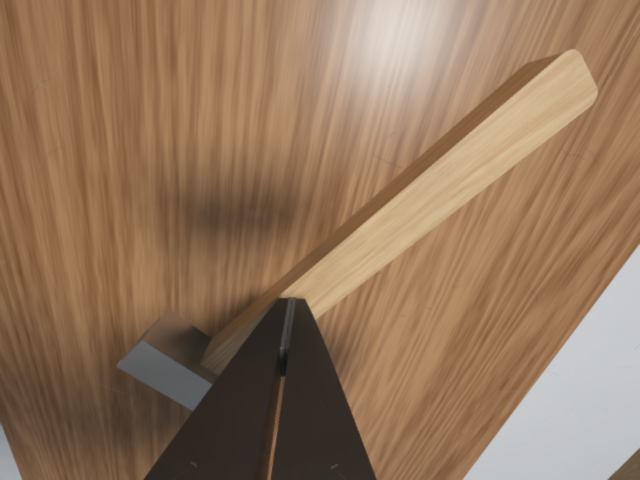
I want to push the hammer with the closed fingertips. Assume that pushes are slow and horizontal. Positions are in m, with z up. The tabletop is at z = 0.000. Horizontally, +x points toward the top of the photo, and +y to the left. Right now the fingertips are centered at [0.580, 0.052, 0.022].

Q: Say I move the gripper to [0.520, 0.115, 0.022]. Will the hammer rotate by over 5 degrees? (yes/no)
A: no
